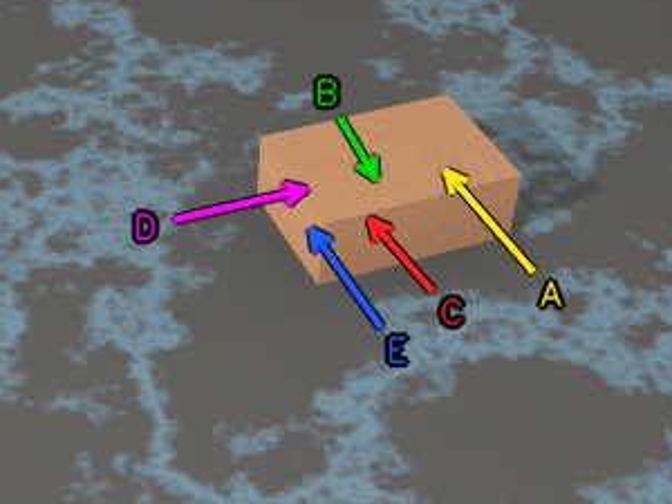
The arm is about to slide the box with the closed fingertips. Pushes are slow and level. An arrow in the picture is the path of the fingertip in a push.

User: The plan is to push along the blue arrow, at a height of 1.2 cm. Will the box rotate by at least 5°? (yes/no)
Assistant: yes

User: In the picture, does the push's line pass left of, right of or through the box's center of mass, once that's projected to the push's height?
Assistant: Left of it

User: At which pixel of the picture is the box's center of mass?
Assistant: [384, 185]

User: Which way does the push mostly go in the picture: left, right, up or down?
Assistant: up

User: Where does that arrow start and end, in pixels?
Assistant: From [379, 325] to [311, 230]
